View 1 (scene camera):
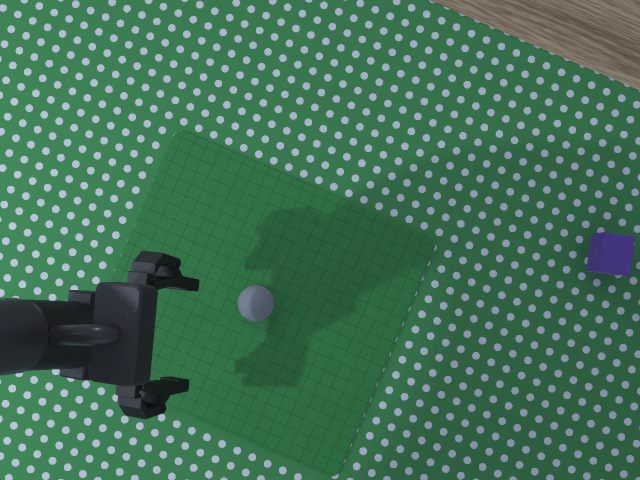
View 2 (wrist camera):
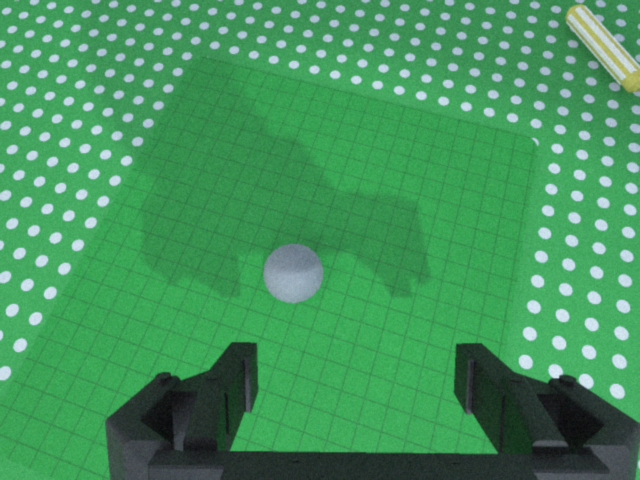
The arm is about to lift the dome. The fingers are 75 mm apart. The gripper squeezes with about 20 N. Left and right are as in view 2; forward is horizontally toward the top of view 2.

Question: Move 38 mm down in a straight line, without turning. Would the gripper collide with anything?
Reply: No
